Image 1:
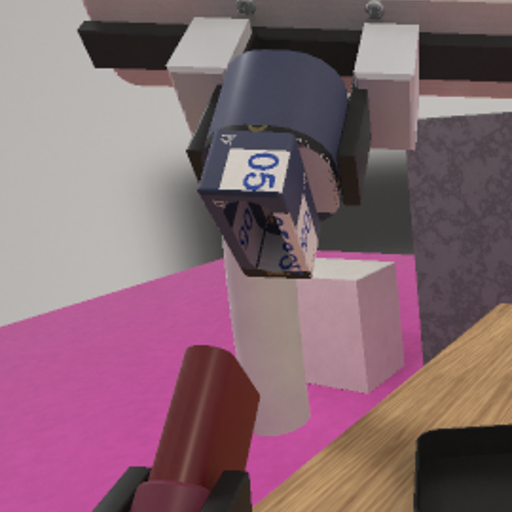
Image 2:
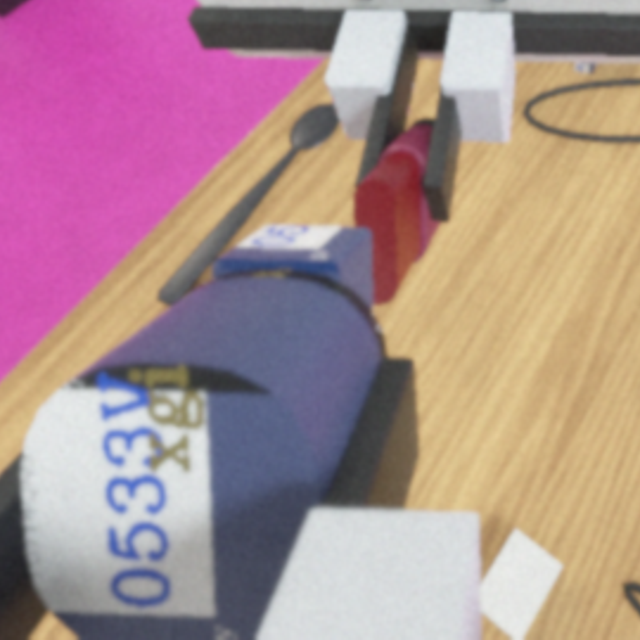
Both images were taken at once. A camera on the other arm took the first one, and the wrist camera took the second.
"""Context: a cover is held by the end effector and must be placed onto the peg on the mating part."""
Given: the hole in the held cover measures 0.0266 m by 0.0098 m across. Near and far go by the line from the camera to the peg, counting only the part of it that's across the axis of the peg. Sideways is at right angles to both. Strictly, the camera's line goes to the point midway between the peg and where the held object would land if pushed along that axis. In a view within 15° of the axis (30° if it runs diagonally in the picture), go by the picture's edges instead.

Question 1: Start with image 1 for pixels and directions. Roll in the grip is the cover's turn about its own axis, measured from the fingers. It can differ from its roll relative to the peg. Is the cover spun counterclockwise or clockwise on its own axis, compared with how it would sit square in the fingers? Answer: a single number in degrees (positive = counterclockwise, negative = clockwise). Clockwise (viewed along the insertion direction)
0
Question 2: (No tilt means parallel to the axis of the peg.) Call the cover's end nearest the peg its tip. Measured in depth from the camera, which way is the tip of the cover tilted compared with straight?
Away from the camera
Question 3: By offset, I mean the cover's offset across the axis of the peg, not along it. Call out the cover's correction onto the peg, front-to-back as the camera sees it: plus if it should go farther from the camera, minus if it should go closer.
-1.9 mm
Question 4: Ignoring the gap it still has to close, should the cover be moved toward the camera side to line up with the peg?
Yes
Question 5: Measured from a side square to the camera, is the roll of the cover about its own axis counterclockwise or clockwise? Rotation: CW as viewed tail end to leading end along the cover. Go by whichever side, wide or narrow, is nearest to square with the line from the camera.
clockwise
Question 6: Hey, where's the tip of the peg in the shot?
[225, 375]
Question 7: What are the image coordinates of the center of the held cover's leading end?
[260, 240]
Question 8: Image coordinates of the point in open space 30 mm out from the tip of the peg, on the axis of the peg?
[259, 237]
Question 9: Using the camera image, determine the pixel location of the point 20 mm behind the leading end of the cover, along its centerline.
[277, 163]
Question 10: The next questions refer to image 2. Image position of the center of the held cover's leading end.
[319, 335]
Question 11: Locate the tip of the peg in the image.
[375, 243]
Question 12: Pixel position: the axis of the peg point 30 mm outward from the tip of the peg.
[319, 320]
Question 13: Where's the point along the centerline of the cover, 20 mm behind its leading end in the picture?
[259, 409]
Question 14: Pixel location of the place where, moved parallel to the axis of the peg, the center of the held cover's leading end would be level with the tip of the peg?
[377, 253]
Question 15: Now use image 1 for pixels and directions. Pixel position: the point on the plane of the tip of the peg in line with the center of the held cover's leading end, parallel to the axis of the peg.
[227, 380]
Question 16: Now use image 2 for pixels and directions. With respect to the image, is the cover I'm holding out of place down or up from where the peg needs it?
down
